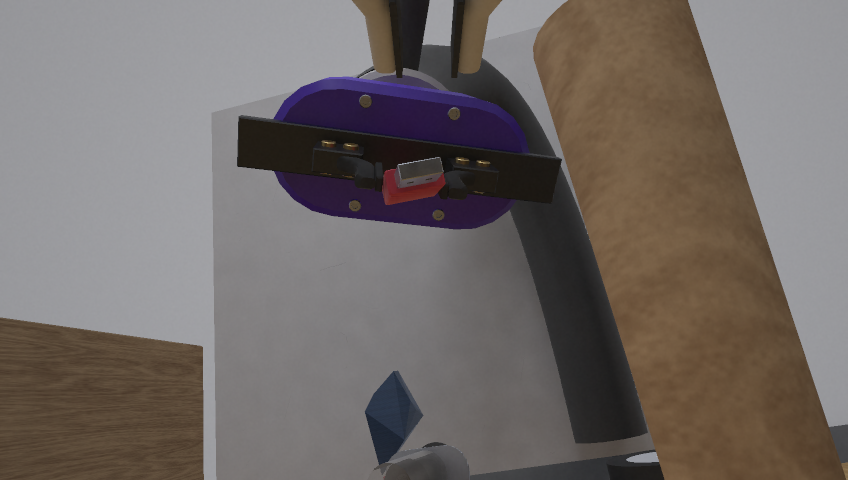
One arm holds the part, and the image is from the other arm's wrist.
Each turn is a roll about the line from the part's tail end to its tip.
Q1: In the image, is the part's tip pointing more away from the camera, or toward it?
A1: Toward
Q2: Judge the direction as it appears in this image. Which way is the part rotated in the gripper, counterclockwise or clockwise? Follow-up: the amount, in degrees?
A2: Counterclockwise, 18°
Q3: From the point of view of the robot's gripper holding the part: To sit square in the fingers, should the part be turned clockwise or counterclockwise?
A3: Counterclockwise
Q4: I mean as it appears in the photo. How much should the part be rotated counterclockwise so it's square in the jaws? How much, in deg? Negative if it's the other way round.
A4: -18
